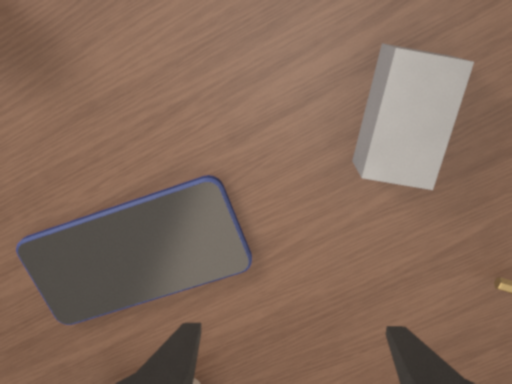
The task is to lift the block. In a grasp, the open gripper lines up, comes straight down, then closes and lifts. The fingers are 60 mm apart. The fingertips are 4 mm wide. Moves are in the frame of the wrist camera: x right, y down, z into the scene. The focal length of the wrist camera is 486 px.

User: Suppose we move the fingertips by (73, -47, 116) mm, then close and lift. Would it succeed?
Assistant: No

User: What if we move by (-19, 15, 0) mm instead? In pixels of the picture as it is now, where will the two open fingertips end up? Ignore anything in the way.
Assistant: (142, 374) and (327, 377)

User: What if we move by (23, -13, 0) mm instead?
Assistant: (273, 287) and (458, 290)

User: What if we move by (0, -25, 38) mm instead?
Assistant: (212, 238) and (360, 240)

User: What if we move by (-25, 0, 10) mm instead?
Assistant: (133, 318) and (306, 321)

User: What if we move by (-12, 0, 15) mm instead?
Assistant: (171, 315) and (339, 317)

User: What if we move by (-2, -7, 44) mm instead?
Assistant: (209, 280) and (353, 282)

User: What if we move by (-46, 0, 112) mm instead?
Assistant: (141, 271) and (249, 272)

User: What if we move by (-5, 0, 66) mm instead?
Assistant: (205, 287) and (336, 289)
